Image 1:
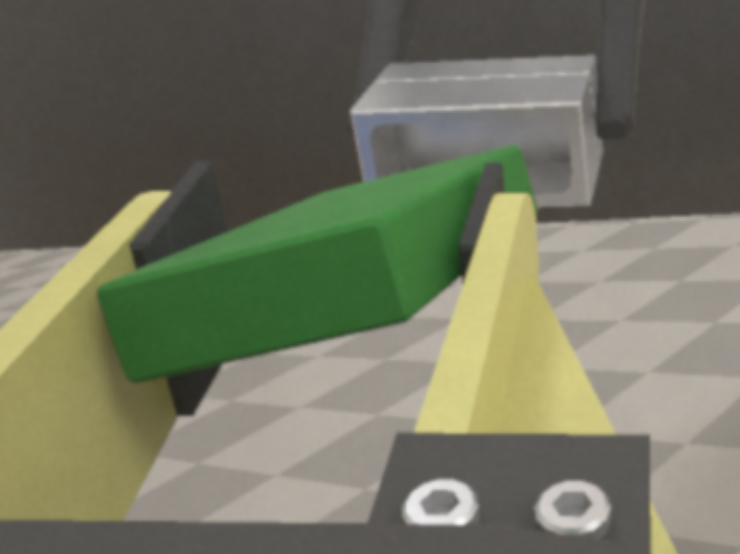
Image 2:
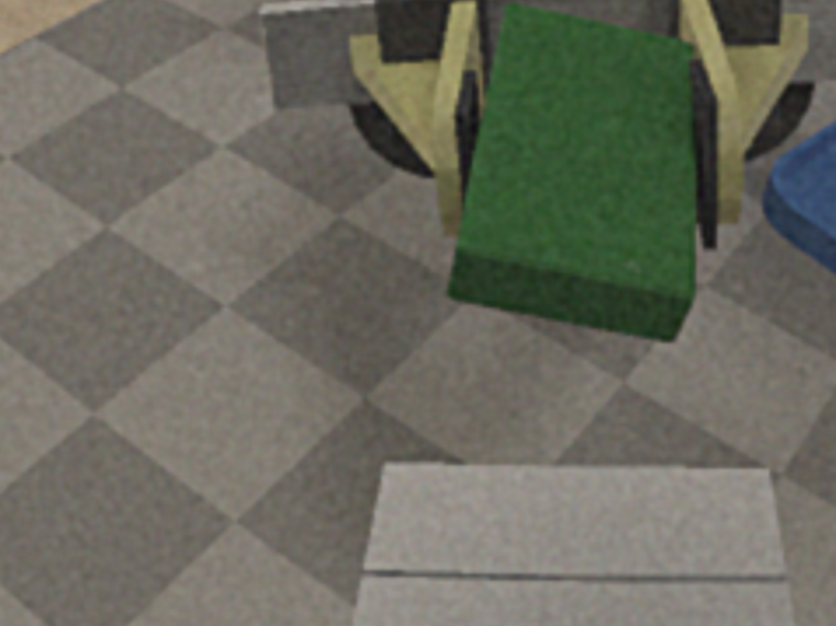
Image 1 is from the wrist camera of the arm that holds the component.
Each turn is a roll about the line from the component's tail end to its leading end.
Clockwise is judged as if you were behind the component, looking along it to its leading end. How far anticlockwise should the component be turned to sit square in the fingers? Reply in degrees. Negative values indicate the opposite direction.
-15

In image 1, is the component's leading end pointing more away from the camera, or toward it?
away
